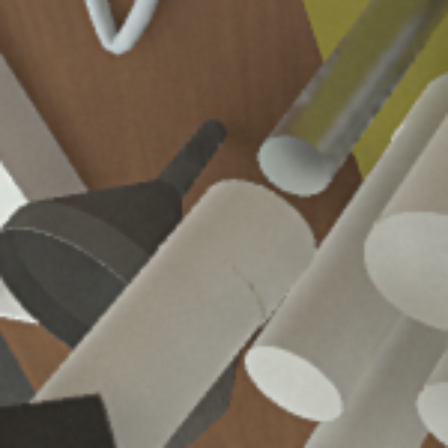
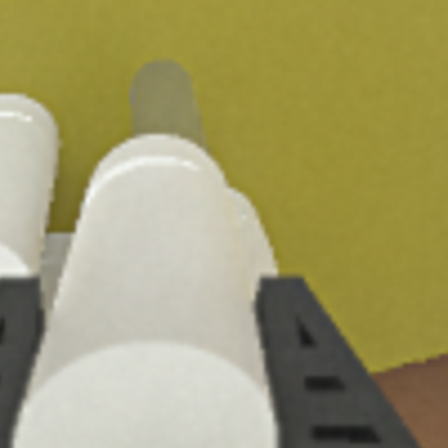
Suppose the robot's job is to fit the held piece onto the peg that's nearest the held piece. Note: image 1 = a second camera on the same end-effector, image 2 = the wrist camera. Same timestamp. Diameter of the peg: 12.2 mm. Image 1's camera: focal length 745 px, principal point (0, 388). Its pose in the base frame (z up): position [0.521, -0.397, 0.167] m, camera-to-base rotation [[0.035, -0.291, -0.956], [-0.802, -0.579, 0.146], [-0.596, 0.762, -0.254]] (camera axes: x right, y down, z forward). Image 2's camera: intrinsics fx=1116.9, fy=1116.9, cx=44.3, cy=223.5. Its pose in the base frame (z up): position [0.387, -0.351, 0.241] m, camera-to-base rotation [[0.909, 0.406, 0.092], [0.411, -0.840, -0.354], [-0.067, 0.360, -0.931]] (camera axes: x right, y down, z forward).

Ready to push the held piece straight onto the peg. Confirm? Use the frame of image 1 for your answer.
Not yet. Swing the held piece's back end 3.2° right and 4.3° to the near side, pivoting on its leading end. Shift the held piece 1.2 mm left and 2.3 mm to the near side. Then push it straight on.
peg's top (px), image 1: (293, 166)
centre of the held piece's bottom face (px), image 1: (259, 226)
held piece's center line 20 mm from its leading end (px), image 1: (185, 317)
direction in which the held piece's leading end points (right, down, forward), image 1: [0.64, -0.75, 0.17]
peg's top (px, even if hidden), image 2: (172, 178)
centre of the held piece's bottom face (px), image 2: (157, 203)
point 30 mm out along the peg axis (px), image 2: (182, 254)
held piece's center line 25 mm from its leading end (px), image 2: (154, 258)
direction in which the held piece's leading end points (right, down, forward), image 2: [0.11, -0.28, 0.95]
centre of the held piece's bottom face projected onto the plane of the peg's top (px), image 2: (155, 178)
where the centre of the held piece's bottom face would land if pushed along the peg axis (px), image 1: (293, 178)

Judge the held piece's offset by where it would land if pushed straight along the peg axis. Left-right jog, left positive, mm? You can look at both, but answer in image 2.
-2.6 mm

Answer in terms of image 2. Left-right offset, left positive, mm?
2.6 mm
